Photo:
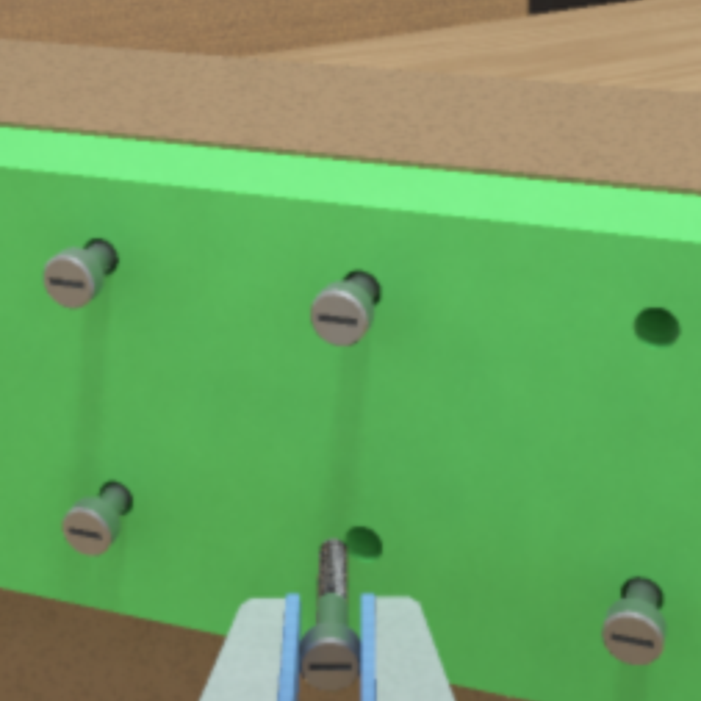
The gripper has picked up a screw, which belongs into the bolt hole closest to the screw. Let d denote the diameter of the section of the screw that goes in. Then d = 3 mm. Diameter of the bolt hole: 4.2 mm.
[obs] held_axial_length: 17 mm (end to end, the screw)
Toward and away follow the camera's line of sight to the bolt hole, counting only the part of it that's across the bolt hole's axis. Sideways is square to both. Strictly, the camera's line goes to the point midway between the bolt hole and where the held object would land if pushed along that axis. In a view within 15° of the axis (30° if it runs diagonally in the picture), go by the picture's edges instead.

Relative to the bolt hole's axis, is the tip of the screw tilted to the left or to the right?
left
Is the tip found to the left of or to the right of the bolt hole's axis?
left
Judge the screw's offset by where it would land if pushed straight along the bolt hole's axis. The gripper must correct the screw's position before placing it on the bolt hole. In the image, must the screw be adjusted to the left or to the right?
To the right
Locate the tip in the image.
[333, 550]
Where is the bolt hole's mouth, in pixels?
[363, 544]
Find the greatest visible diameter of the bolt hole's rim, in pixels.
41 px
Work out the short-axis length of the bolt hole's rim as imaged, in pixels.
33 px
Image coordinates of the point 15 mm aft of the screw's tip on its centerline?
[330, 649]
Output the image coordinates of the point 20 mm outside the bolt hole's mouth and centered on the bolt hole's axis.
[294, 668]
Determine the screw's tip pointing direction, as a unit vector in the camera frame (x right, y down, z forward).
[0.00, -0.29, 0.96]
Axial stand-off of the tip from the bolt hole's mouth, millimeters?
2.8 mm
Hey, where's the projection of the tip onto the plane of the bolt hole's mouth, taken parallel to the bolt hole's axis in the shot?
[342, 534]
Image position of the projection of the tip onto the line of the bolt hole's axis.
[354, 559]
